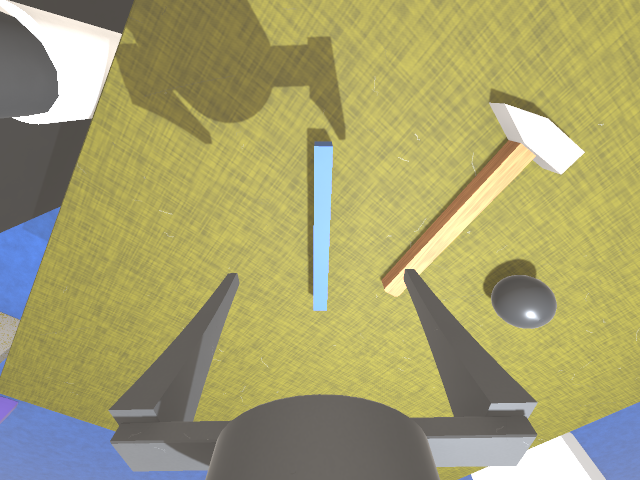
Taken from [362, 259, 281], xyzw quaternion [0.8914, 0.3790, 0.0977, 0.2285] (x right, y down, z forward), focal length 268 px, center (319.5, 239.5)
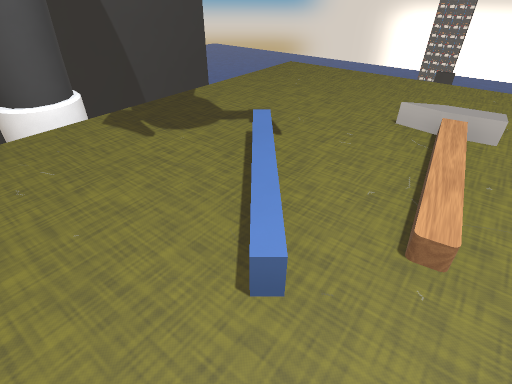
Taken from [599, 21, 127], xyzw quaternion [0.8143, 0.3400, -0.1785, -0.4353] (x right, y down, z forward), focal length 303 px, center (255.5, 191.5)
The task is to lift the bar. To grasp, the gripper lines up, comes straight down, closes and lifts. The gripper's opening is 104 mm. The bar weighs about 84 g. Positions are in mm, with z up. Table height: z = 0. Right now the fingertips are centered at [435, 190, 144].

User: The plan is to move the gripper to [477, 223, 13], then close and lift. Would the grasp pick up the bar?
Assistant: No

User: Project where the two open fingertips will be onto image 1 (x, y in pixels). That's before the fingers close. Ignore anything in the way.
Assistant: [321, 209] and [418, 206]

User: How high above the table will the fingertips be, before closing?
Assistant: 13 mm
